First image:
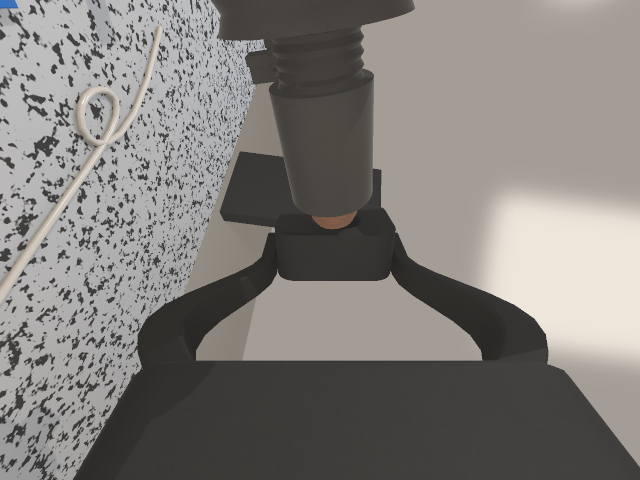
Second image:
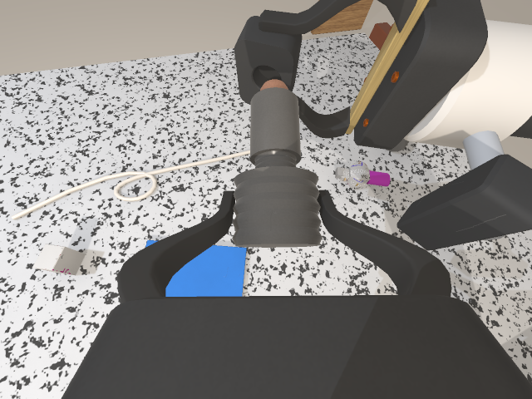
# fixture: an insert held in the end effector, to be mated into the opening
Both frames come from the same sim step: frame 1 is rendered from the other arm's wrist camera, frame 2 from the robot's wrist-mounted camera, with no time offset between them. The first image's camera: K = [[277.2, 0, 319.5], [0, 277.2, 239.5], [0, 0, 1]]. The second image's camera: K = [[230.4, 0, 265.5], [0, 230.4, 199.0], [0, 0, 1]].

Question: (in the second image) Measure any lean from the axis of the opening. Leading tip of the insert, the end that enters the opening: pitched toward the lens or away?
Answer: Toward the lens
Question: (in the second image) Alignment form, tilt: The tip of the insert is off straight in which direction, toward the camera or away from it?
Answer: The tip is off straight by 2.3° toward the camera.
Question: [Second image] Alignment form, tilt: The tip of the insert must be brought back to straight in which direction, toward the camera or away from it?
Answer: The tip must be brought back 2.3° away from the camera.
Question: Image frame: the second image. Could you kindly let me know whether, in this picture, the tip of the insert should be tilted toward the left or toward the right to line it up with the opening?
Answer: The tip should be tilted toward the right.
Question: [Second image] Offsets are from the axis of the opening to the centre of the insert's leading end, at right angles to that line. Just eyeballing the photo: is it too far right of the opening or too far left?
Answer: It's too far right.
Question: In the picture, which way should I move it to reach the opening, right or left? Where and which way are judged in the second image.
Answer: left
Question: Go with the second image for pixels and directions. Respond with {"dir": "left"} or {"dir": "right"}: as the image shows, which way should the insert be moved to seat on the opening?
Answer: {"dir": "left"}
